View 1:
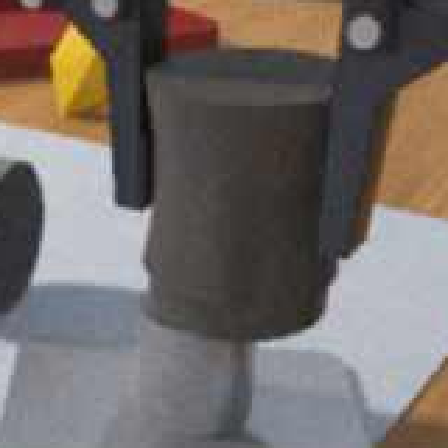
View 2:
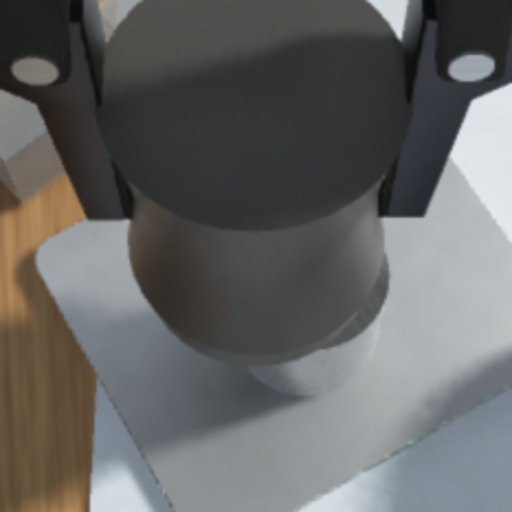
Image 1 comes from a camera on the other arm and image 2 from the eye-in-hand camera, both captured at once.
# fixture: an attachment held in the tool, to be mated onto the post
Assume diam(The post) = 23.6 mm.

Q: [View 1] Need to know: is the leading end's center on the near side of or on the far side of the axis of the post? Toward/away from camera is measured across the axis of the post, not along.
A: Near side
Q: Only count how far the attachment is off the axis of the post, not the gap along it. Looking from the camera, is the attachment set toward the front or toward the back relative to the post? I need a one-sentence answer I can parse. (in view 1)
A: It is set toward the front.
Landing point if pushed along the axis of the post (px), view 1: [234, 316]
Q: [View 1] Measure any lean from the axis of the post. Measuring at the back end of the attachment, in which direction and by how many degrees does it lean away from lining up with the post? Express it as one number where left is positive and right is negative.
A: +1.8°
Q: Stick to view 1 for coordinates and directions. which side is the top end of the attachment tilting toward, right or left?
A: left
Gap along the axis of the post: 3.7 mm
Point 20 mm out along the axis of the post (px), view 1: [207, 207]
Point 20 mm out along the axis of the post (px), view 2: [312, 214]
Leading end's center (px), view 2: [256, 261]
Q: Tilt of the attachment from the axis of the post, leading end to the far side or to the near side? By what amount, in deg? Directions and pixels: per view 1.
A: 2.3° to the far side
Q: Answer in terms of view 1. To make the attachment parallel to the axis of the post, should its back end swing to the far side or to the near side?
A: Far side
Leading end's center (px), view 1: [236, 299]
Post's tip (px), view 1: [199, 305]
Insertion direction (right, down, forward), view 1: [0.00, 0.90, 0.44]
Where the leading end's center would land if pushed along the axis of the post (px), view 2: [257, 272]
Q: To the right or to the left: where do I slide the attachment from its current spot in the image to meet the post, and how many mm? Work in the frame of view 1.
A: To the left, 6.7 mm
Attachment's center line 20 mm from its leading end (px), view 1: [242, 199]
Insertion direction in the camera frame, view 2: [0.01, 0.33, 0.95]
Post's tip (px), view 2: [308, 274]
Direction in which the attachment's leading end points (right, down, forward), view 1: [0.04, 0.88, 0.47]
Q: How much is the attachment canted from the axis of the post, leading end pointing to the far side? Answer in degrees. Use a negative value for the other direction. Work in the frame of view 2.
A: -2.8
